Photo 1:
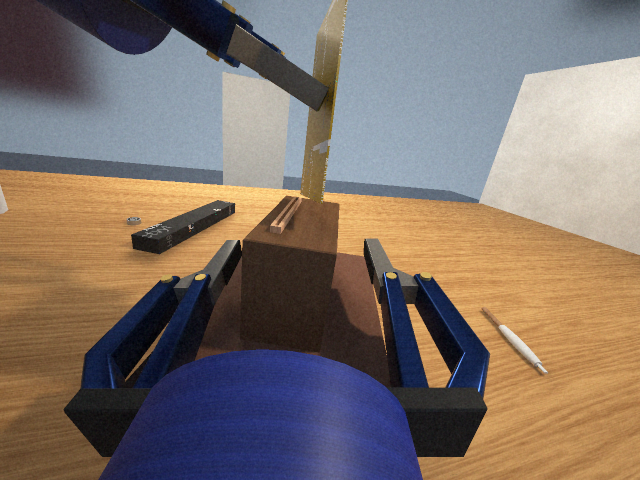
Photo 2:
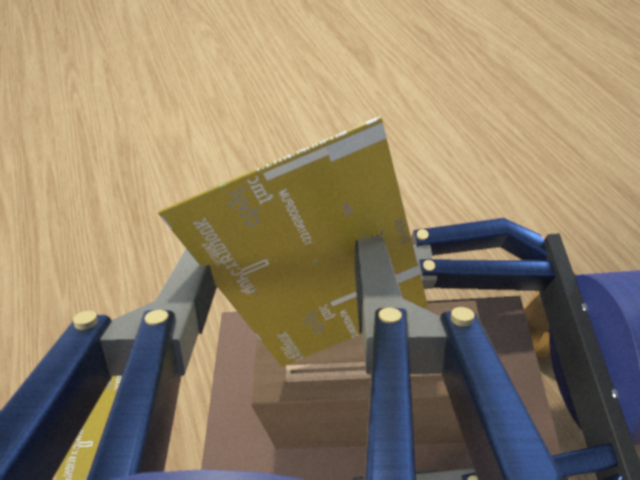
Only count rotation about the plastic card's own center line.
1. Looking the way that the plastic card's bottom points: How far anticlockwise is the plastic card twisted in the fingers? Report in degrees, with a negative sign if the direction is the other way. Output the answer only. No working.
+17
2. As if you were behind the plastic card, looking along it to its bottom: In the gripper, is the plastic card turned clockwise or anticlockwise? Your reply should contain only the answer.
Anticlockwise
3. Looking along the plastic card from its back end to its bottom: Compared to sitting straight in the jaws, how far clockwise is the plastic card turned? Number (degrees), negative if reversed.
-17
